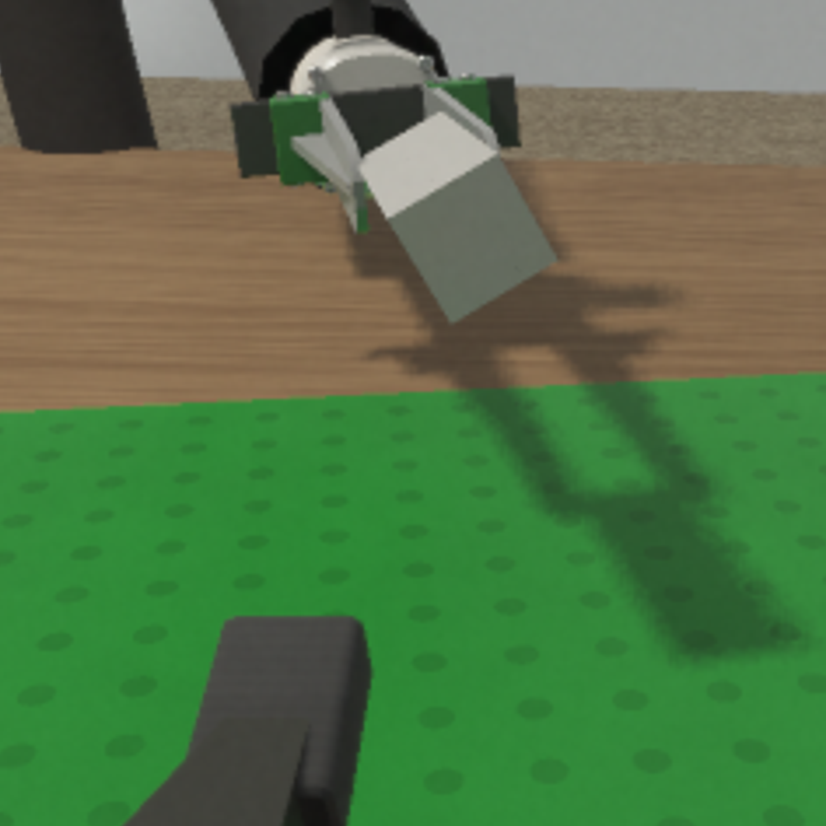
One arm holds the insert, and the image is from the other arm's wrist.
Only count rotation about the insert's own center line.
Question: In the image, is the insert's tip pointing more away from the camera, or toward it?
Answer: Toward

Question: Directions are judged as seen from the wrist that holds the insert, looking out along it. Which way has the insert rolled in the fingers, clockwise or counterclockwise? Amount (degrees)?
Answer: Clockwise, 24 degrees

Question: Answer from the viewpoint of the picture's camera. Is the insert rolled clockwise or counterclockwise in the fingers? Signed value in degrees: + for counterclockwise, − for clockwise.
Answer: 24

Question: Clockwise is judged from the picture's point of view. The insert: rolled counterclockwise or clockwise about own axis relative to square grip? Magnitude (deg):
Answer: Counterclockwise, 24 degrees
